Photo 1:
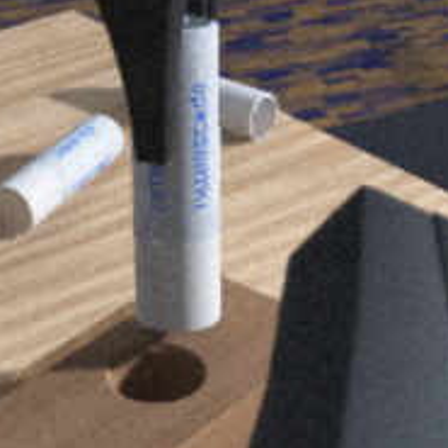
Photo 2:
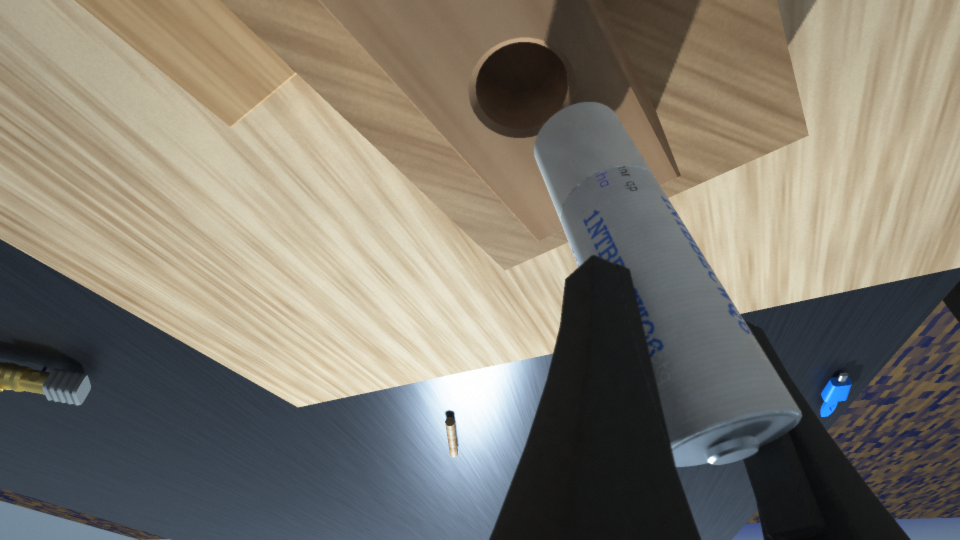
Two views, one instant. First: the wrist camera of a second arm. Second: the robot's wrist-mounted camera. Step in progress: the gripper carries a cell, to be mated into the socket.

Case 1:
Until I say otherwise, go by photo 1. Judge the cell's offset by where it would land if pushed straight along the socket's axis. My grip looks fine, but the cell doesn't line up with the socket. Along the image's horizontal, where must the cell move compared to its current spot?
To the left of it.

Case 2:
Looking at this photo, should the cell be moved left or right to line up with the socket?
It should be moved left.

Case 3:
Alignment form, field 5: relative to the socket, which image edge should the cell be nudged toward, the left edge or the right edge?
Left edge

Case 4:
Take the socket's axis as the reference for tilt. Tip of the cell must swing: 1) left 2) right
1

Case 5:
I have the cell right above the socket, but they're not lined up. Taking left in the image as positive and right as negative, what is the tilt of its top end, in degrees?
2°

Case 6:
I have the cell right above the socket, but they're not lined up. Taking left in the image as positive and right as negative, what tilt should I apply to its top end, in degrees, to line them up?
-2°

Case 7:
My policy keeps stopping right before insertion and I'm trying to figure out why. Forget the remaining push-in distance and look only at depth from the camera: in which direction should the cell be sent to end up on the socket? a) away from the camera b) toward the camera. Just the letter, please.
b

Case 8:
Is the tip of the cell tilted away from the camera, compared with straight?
No
